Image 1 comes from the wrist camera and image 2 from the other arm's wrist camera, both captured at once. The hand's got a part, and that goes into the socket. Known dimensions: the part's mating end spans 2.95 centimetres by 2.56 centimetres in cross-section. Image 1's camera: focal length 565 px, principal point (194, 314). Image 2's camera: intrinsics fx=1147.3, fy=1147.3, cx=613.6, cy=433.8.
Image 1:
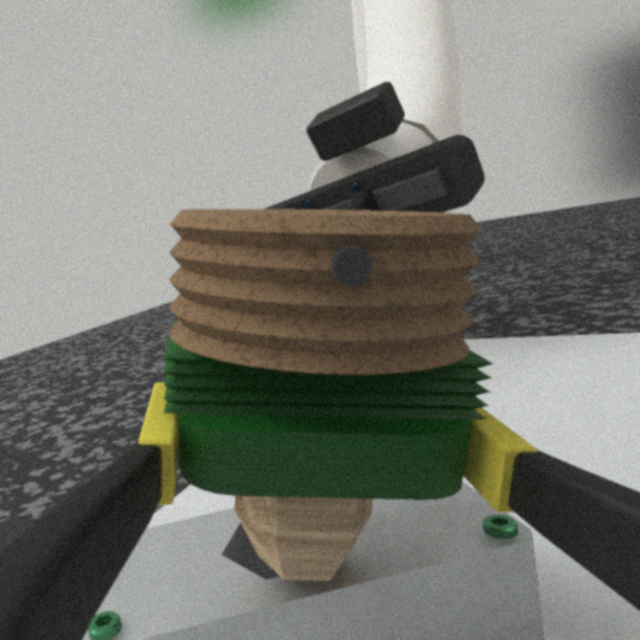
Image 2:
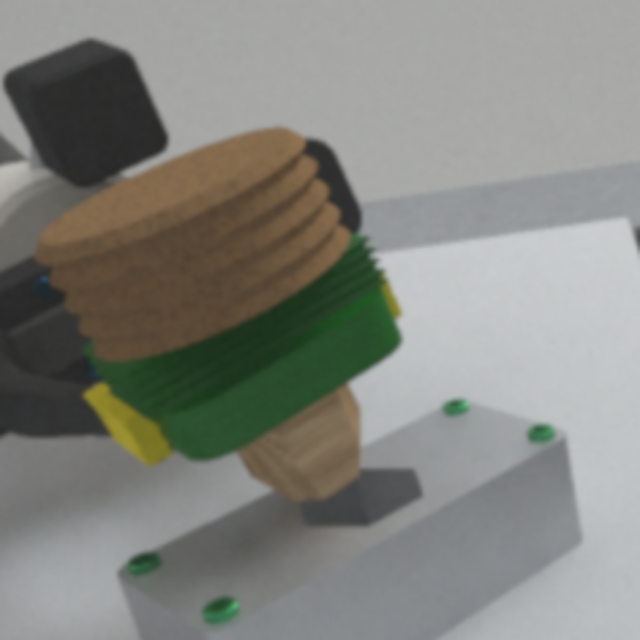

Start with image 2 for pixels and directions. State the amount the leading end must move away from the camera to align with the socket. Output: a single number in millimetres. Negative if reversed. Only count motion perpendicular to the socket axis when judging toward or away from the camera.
-9

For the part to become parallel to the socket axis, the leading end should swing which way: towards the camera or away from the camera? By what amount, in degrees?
Towards, 1°

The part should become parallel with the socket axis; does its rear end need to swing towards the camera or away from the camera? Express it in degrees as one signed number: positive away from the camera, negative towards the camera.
1

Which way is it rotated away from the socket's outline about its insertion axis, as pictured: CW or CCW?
CW

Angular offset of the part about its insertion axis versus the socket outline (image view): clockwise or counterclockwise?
clockwise

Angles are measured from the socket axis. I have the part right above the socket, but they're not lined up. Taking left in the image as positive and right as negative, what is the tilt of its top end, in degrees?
12°
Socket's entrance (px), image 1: (284, 539)
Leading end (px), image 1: (300, 556)
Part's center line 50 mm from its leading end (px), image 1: (312, 334)
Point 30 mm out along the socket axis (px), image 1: (262, 420)
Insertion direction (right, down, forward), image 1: [0.19, 0.97, 0.14]
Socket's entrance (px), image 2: (360, 496)
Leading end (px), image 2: (327, 478)
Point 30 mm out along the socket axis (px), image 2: (329, 375)
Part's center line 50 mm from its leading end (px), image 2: (224, 289)
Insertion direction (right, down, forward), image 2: [0.13, 0.89, 0.43]
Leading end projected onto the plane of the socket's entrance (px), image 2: (329, 486)
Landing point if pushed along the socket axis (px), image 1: (301, 564)

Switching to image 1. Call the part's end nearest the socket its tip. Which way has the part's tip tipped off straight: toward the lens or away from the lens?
Away from the lens, by 3°.

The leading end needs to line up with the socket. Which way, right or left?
Left

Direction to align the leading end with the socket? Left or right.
Left
